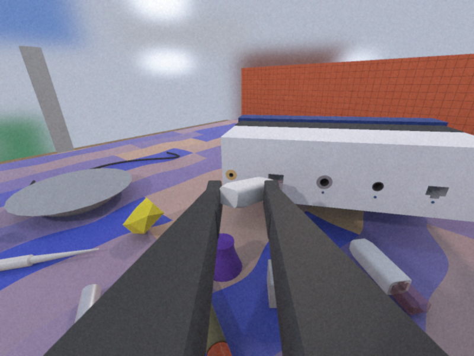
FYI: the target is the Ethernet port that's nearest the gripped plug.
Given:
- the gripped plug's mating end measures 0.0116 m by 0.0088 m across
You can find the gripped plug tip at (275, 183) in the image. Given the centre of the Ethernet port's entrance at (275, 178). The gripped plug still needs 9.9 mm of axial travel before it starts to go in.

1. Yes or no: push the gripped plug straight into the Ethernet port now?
No. Swing the gripped plug's back end 26.0 degrees to the right and 11.8 degrees away from the viewer, pivoting on its tip. Move the gripped plug 1 mm to the left. Then guide it straight in.
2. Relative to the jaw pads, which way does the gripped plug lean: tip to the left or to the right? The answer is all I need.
right
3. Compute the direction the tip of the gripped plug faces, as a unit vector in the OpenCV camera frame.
[0.61, -0.11, 0.78]
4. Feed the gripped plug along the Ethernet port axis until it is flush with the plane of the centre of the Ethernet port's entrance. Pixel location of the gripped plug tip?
(276, 178)
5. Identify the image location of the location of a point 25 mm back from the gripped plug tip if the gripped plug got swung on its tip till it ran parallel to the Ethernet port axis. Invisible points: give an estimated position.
(273, 200)
